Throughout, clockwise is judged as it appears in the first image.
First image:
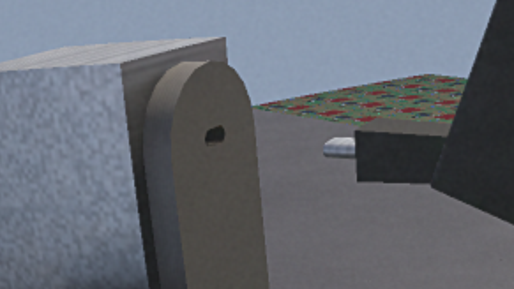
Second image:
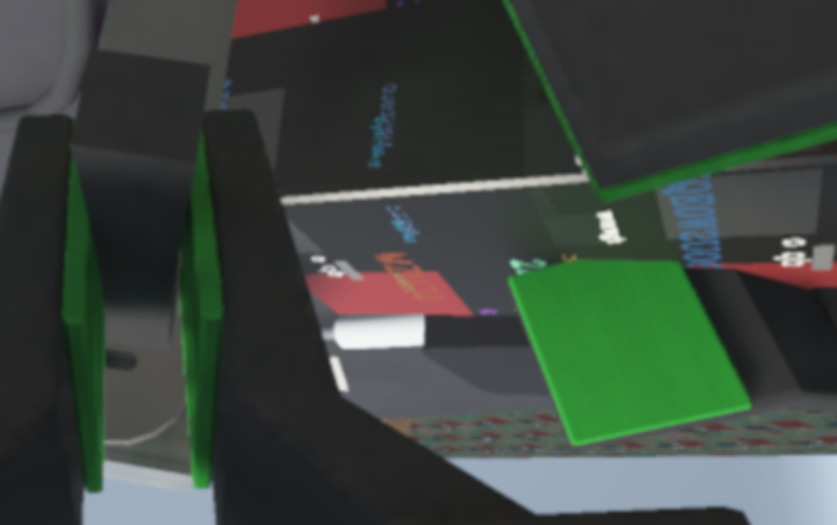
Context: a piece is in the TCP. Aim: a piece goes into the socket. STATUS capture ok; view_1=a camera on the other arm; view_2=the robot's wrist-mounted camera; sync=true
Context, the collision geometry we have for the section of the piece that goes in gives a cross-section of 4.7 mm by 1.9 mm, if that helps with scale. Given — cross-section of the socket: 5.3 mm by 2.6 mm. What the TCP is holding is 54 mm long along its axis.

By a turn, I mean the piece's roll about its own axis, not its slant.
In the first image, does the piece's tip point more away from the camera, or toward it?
Away
